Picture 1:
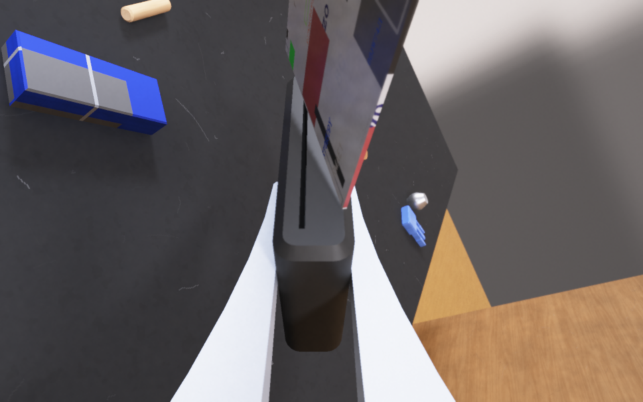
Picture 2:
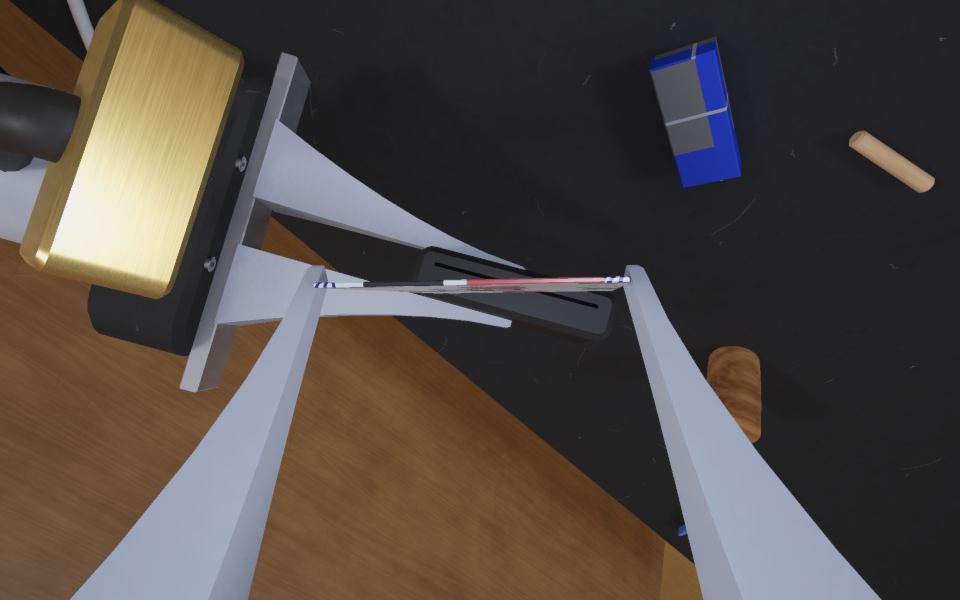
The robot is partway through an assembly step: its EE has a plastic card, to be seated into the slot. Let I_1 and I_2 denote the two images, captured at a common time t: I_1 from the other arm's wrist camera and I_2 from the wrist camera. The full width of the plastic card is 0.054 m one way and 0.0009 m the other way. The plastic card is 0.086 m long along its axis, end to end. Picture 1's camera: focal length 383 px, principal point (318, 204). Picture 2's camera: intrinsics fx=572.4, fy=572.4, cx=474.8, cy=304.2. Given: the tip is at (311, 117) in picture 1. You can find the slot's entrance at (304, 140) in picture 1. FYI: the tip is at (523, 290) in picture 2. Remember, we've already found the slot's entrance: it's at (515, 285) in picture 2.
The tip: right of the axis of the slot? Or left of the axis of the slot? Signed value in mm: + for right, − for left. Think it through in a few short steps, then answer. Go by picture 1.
Tip at (311, 117), slot at (304, 140)
Gap along the axis ≈ 4.6 mm
Pushed straight in, it lands at (311, 132)
Its miss has a component of 6.9 px right
Scale that way ≈ 4.05 px/mm
Offset = 6.9 / 4.05 = 1.7 mm
Answer: 1.7
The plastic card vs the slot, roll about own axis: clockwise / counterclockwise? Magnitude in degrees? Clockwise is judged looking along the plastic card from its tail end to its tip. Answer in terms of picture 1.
15 degrees counterclockwise
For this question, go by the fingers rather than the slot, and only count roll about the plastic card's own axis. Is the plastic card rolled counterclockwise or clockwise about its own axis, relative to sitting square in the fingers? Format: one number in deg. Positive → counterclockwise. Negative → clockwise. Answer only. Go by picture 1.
1
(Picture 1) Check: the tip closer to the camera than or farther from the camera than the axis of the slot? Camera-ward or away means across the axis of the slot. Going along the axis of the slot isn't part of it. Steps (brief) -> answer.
Tip at (311, 117), slot at (304, 140)
Gap along the axis ≈ 4.6 mm
Pushed straight in, it lands at (311, 132)
Its miss has a component of 7.8 px farther from the camera
Scale that way ≈ 2.55 px/mm
Offset = 7.8 / 2.55 = 3.1 mm
Answer: farther
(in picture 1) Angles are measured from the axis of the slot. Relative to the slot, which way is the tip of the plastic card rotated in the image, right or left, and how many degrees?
Left, 7 degrees
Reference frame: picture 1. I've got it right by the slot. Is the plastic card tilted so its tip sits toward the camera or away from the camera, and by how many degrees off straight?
Tip away from the camera, 7°
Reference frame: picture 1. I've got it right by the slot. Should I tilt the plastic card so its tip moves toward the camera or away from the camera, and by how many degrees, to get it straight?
Tip toward the camera, 7°
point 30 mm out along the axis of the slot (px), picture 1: (301, 13)
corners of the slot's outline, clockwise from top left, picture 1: (304, 83), (308, 83), (305, 224), (298, 224)
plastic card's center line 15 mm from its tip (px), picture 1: (319, 63)
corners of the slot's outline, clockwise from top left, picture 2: (438, 262), (595, 304), (594, 307), (437, 266)
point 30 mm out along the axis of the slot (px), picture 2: (516, 271)
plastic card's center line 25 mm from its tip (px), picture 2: (512, 289)
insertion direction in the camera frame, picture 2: [0.06, 0.08, 0.99]
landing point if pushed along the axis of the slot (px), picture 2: (523, 292)
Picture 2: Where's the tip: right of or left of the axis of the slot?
right
